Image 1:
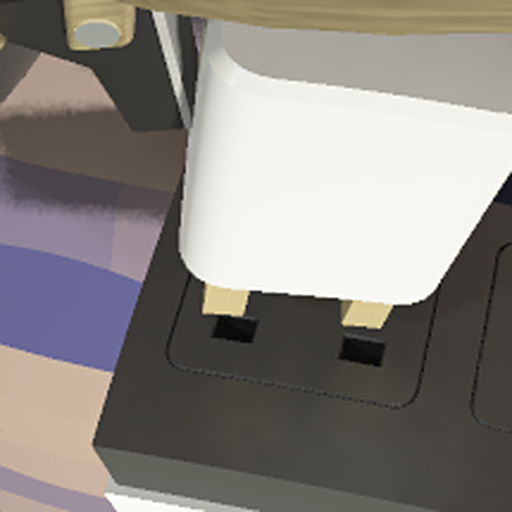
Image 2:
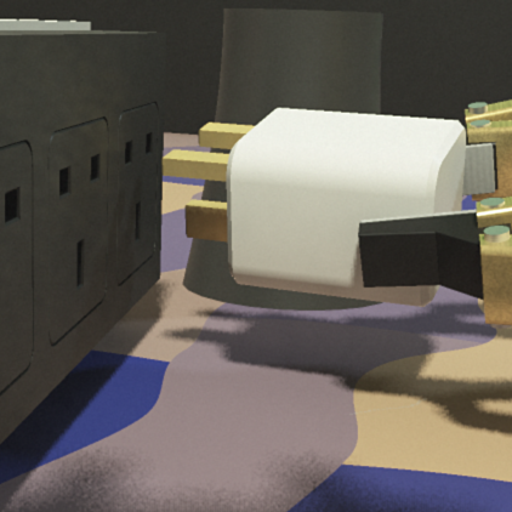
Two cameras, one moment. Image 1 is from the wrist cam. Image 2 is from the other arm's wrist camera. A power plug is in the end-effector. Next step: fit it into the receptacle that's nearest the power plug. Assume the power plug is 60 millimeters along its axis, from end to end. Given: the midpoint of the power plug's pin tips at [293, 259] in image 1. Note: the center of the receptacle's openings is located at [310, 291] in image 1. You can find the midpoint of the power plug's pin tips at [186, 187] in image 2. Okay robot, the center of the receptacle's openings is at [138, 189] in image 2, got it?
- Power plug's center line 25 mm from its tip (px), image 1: [323, 172]
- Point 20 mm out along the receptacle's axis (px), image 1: [307, 226]
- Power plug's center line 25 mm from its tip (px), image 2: [290, 197]
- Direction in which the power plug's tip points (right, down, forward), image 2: [-0.93, -0.14, 0.34]
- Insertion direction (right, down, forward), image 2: [-0.99, -0.07, 0.15]
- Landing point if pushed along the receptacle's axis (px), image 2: [140, 185]
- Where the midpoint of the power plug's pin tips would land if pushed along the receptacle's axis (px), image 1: [296, 293]
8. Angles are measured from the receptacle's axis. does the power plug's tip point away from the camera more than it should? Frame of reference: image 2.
yes
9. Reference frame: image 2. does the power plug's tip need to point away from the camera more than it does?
no
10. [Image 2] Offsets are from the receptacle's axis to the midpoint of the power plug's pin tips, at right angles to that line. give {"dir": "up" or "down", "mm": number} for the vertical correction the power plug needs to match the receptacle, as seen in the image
{"dir": "down", "mm": 1.1}
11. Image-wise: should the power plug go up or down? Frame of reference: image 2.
Down
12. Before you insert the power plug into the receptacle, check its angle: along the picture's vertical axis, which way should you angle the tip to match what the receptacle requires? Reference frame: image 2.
Down
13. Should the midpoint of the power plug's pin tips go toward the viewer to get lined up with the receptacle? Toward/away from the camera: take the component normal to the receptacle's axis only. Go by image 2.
Yes
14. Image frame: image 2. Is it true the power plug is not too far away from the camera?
No
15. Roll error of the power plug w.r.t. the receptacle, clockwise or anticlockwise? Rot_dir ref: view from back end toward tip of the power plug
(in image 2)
Anticlockwise
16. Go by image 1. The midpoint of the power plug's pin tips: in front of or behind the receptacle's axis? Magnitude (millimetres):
0.2 mm in front
